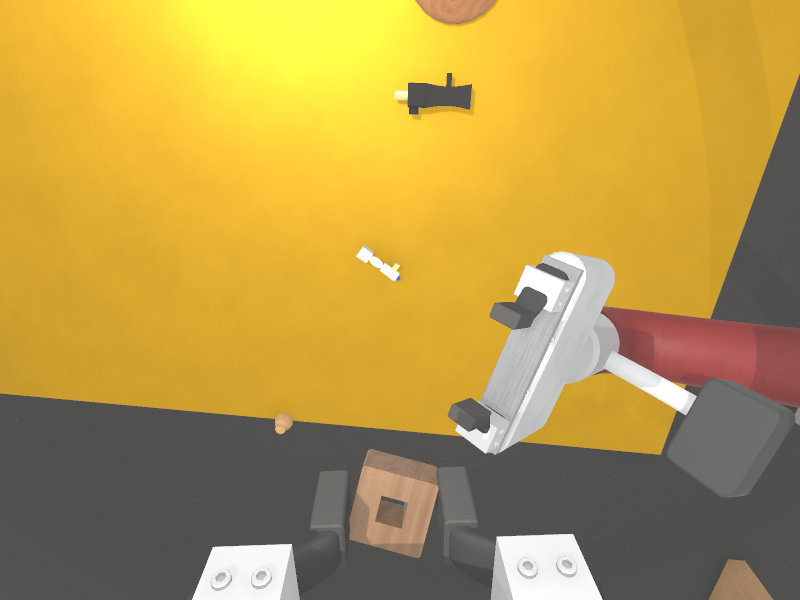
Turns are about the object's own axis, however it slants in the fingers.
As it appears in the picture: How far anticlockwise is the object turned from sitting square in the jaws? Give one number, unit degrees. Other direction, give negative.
-15
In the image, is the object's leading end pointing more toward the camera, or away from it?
away
